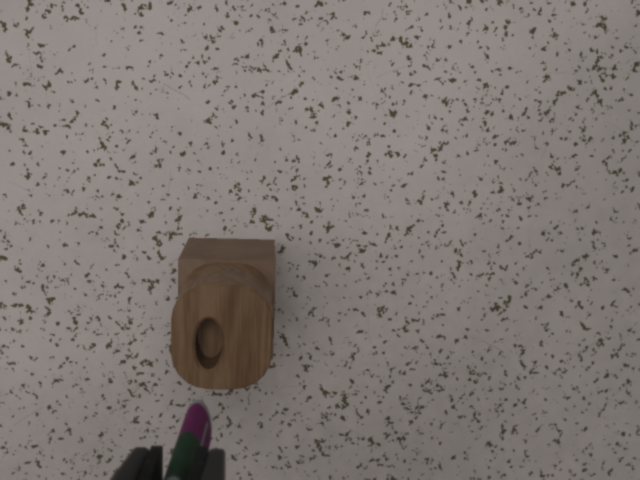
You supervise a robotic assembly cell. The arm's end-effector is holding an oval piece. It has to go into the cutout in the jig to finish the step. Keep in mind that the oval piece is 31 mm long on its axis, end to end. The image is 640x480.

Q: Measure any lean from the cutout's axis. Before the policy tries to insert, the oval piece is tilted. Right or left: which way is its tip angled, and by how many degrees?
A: Right, 2.5 degrees
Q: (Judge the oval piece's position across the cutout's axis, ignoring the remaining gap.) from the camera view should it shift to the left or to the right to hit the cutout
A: to the left
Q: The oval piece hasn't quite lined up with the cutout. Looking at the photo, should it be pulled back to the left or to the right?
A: It should be pulled back to the left.
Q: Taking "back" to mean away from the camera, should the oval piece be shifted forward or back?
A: back
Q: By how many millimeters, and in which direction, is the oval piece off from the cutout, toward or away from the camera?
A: 4 mm toward the camera
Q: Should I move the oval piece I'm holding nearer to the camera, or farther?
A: I should move it farther.
